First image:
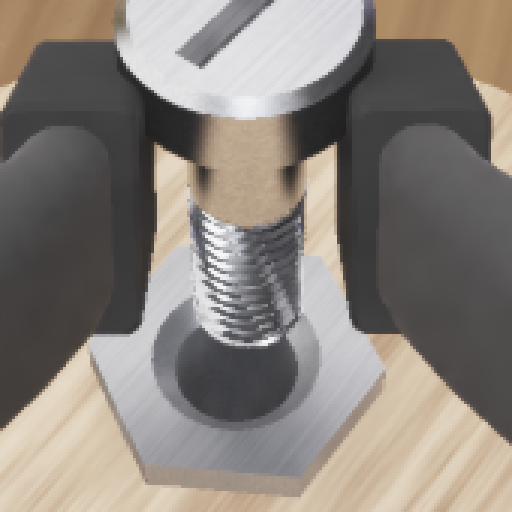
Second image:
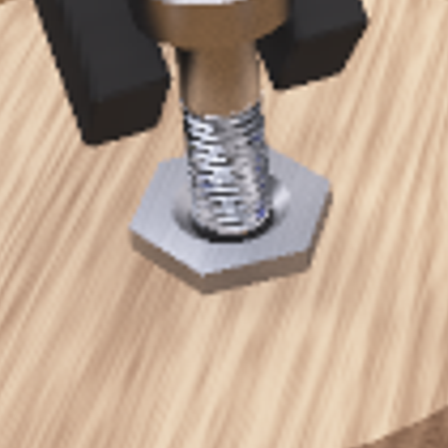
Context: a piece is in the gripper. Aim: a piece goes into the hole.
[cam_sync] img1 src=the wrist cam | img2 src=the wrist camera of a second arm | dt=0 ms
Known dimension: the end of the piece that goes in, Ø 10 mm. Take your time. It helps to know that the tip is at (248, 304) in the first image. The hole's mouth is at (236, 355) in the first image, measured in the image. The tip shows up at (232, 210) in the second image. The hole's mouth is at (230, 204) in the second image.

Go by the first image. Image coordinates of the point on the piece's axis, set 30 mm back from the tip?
(246, 83)
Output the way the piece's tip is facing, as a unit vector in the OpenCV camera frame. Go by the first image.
[-0.01, 0.60, 0.80]
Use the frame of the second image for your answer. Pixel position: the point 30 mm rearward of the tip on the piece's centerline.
(212, 10)
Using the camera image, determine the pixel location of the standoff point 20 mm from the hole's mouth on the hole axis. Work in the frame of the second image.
(218, 77)
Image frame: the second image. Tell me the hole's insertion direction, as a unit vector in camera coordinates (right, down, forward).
[0.06, 0.76, 0.65]
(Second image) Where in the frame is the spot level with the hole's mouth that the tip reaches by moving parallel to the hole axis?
(233, 224)
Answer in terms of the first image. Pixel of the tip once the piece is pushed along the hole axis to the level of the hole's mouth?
(248, 319)
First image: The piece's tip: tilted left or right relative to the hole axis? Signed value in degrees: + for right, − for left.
0
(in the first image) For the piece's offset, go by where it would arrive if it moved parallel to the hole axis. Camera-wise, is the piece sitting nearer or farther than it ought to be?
farther
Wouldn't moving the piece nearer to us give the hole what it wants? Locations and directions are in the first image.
Yes
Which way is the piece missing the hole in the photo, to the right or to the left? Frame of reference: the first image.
It's missing it to the right.
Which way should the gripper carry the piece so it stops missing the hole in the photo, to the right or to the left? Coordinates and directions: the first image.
It should carry it to the left.
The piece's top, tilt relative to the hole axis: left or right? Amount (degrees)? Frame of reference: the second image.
0 degrees
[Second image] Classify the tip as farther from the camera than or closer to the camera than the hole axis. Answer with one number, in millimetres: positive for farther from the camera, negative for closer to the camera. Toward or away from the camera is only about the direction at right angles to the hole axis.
-4
